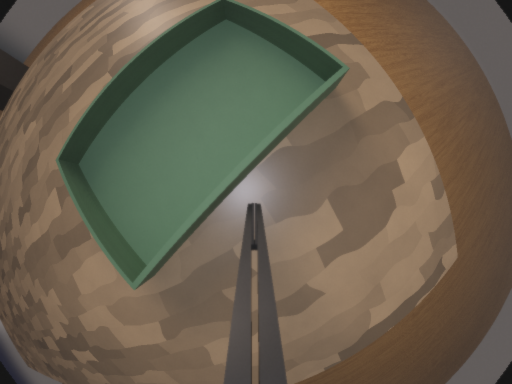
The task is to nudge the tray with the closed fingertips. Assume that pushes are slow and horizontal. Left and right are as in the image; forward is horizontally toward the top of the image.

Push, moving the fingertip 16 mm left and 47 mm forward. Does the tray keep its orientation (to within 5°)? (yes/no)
no
